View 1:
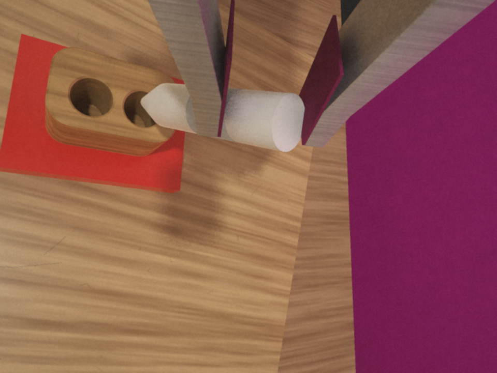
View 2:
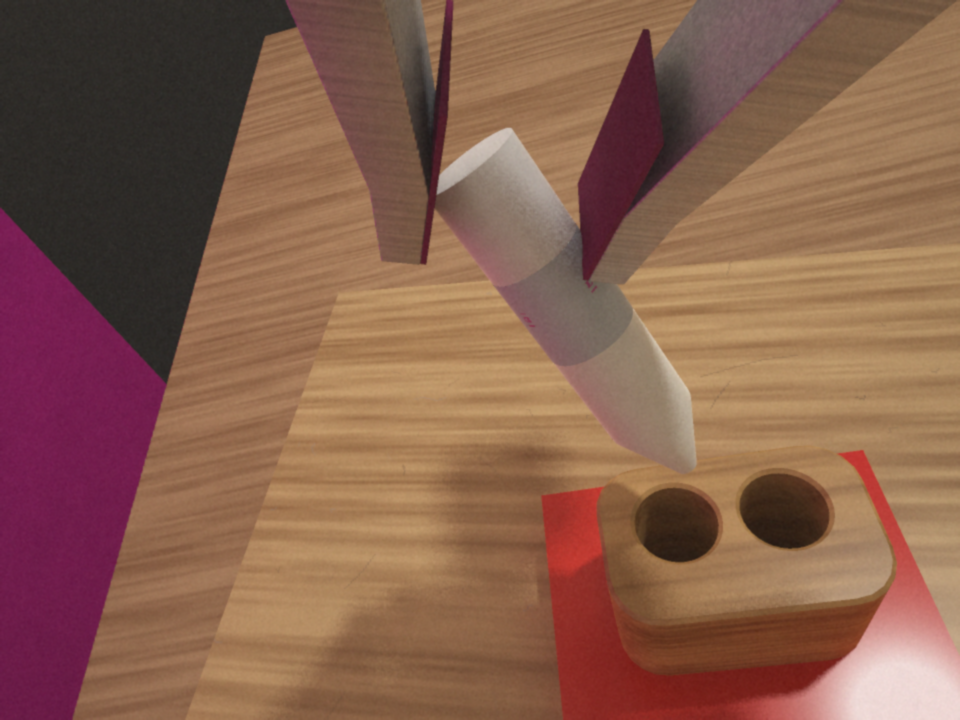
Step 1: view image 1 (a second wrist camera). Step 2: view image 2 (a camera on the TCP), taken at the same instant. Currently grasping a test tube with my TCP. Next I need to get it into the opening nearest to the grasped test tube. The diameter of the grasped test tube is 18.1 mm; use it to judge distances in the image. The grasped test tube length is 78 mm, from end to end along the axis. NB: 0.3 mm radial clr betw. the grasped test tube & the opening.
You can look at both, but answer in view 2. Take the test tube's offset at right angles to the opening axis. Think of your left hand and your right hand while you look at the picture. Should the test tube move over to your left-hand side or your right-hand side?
It should move over to the left-hand side.
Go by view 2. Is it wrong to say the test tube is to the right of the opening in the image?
No
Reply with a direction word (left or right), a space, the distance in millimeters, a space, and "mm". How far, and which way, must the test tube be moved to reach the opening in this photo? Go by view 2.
left 3 mm
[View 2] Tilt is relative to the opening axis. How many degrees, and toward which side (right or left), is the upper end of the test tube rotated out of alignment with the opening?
26° to the left
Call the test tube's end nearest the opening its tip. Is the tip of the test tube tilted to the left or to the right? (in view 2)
The tip is tilted to the right.
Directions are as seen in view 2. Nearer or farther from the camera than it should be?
farther
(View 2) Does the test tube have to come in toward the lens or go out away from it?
in
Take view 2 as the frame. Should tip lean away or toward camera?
away
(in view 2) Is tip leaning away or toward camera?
toward
